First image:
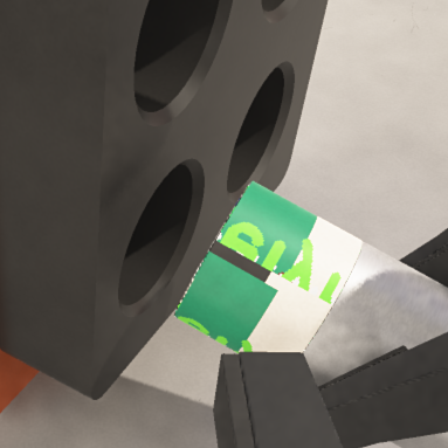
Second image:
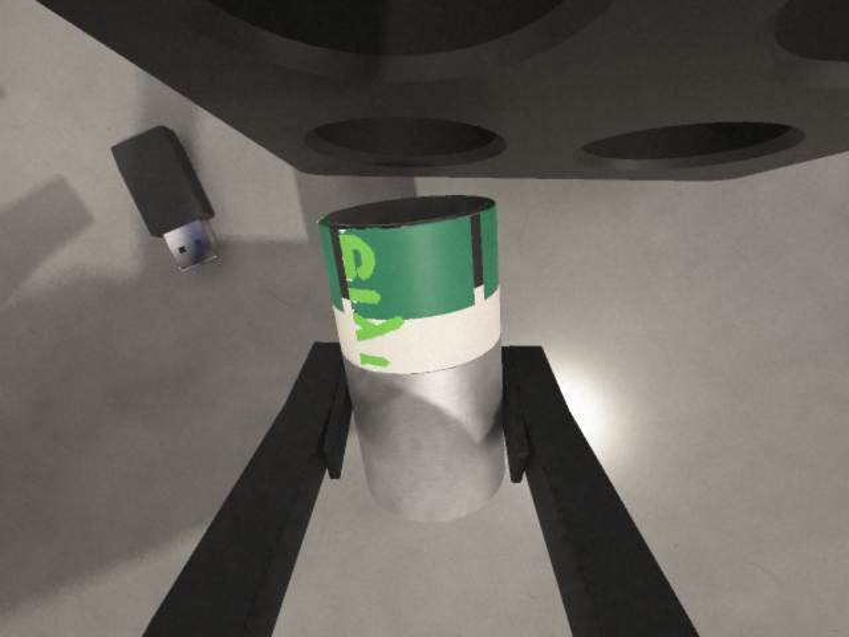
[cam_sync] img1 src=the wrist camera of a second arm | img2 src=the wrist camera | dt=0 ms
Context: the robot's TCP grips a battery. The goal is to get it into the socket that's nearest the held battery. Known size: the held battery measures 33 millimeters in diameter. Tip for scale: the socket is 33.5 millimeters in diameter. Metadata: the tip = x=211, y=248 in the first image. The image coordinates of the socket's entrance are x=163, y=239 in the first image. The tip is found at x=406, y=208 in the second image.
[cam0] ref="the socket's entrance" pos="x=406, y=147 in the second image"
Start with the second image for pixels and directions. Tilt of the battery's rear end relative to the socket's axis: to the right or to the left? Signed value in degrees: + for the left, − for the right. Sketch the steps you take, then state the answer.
Tip at x=406, y=208
50 mm back along its center line: x=430, y=429
If it were straight, that would be at x=404, y=461
The difference has a component of 28.2 px to the right
At about 4.63 px/mm, that's 28.2 / 4.63 = 6.1 mm
Its rear end leans asin(6.1 / 50) = 7° that way, so its tip points to the left
Final answer: -7

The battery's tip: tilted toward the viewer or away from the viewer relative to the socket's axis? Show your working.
If it were straight, the battery would be seen about 84° from end-on
It's seen about 98° from end-on
Its rear end leans 98 - 84 = 14° away from the viewer, so its tip points toward the viewer
Final answer: Toward

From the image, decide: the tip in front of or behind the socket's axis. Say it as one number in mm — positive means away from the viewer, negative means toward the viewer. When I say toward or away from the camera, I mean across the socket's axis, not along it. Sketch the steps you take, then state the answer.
The second image: tip at x=406, y=208, socket at x=406, y=147
The first image: tip at x=211, y=248, socket at x=163, y=239
Let g be the gap along the axis, d the offset away from the second image's camera, and s the offset to the right in the second image
s ≈ 0.1 mm
In the second image it looks 10.4 mm out along the axis: 0.97 g + 0.22 d = 10.4
In the first image it looks -2.3 mm across the axis (down is positive): 0.76 d - 0.65 s = -2.3
Solving: g = 11.4 mm, d = -2.9 mm
Final answer: -2.9
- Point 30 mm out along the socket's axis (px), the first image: x=289, y=294
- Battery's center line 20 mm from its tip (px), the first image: x=295, y=295
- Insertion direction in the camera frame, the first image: [-0.83, -0.40, 0.38]
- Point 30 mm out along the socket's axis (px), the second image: x=405, y=305
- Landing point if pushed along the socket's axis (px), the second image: x=407, y=143
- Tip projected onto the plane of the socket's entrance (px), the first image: x=165, y=228
